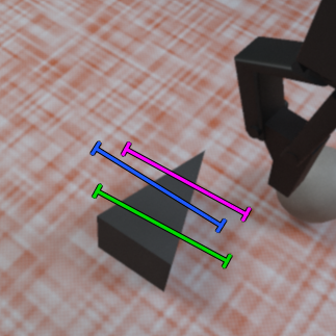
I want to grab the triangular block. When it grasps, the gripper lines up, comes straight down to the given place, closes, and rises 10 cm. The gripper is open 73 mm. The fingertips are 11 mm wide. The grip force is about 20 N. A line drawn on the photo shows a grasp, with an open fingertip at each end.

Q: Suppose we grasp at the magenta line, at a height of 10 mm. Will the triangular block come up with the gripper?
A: Yes.
